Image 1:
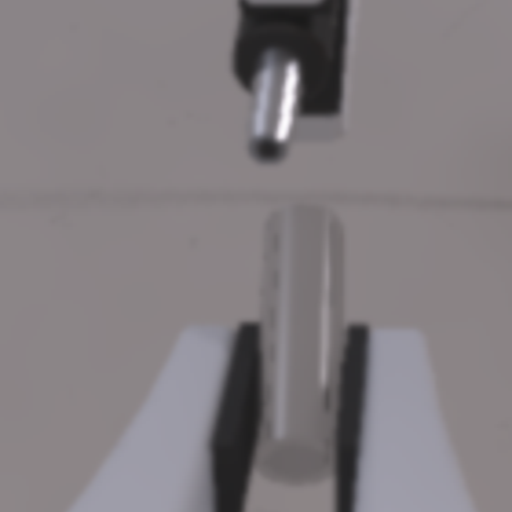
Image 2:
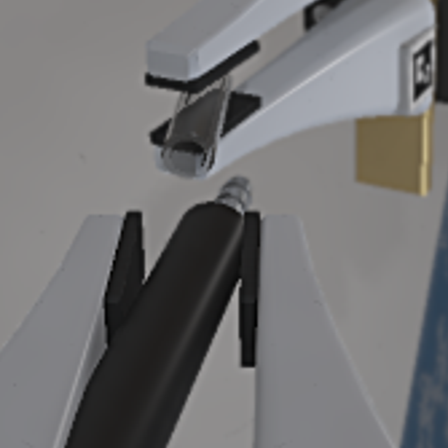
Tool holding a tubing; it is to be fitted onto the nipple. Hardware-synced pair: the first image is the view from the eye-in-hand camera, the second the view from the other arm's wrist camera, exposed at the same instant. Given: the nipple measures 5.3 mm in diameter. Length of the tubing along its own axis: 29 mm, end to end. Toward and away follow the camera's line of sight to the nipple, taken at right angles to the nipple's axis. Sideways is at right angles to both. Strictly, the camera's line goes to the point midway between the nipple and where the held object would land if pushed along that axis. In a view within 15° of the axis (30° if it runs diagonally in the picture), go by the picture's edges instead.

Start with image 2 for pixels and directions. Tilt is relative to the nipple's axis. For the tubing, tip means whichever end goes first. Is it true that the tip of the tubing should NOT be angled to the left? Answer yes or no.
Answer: no
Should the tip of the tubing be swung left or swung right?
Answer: It should be swung left.
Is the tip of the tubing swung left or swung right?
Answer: It's swung right.
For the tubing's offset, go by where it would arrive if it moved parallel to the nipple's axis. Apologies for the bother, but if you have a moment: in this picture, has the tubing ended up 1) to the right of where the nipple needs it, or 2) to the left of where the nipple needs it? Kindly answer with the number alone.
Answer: 2
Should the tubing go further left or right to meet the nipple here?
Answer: right
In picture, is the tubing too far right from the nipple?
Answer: No
